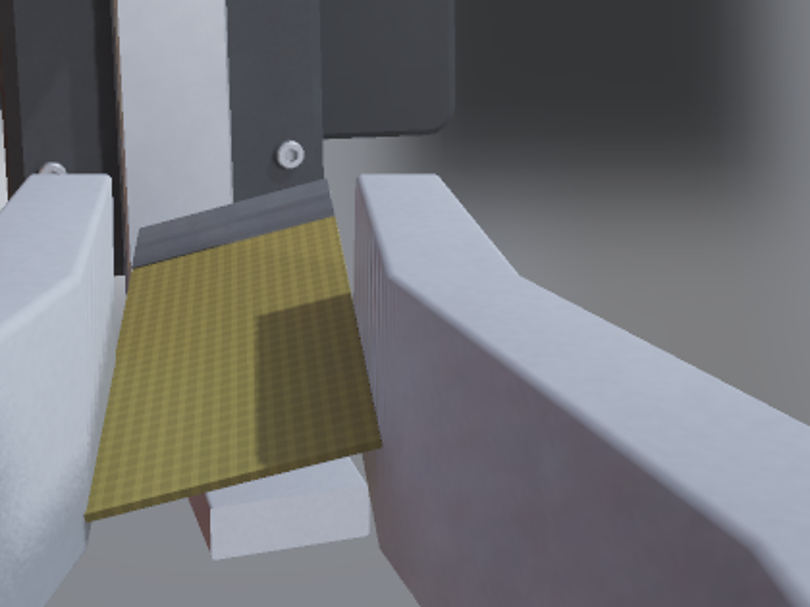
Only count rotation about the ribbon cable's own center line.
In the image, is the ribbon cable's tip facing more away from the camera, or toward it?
away
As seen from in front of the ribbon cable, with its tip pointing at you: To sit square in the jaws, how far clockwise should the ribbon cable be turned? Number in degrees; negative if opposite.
-16
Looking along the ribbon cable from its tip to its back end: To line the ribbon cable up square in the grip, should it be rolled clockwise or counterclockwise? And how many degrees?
counterclockwise, 16°
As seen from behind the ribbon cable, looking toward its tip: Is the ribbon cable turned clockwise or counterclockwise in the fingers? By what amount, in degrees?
counterclockwise, 16°
